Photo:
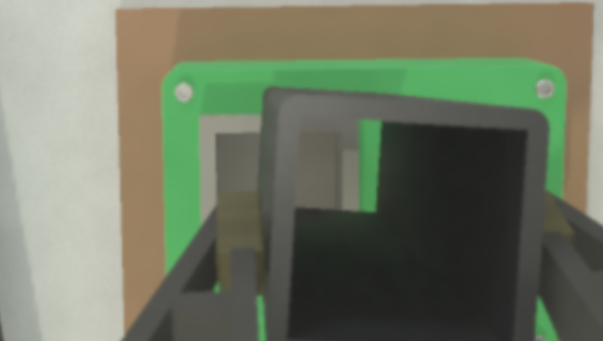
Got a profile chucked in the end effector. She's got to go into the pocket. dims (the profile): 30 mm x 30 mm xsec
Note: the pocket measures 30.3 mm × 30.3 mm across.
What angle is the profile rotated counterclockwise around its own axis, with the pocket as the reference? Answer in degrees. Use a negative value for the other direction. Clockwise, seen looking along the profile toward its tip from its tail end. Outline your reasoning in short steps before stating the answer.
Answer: Across its tip, its midline runs from x=320, y=218 to x=328, y=89
Matched to the pocket, that would run from x=324, y=218 to x=323, y=89
So it's rolled about 4° clockwise
Answer: -4

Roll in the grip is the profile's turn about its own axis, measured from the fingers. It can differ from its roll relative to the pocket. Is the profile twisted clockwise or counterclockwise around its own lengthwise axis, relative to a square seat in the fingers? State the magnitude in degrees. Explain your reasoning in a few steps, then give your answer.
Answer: Across its tip, its midline runs from x=320, y=218 to x=328, y=89
Square in the fingers, that would run from x=327, y=218 to x=320, y=89
So it's rolled about 7° clockwise
Answer: clockwise, 7°

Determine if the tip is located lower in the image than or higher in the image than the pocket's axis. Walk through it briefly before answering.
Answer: Tip at x=324, y=154, pocket at x=279, y=194
Gap along the axis ≈ 7.1 mm
Pushed straight in, it lands at x=321, y=149
Its miss has a component of 45.8 px up in the image
Scale that way ≈ 4.11 px/mm
Offset = 45.8 / 4.11 = 11.1 mm
Answer: higher

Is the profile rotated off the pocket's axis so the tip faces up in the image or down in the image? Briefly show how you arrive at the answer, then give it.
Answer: Tip at x=324, y=154
50 mm back along its center line: x=345, y=175
If it were straight, that would be at x=345, y=202
The difference has a component of 26.5 px up in the image
At about 5.44 px/mm, that's 26.5 / 5.44 = 4.9 mm
Its tail end leans asin(4.9 / 50) = 6° that way, so its tip points down in the image
Answer: down

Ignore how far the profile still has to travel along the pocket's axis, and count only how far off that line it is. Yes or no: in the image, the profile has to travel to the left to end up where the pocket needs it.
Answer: Yes

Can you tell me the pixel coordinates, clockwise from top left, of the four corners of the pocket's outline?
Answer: x=215, y=132, x=342, y=131, x=342, y=255, x=217, y=256

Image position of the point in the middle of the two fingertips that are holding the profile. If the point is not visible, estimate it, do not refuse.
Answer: x=377, y=205

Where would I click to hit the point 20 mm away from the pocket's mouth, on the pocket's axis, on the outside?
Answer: x=282, y=214

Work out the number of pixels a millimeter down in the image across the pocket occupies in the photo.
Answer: 4.1

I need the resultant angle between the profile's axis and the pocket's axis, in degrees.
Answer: 6°
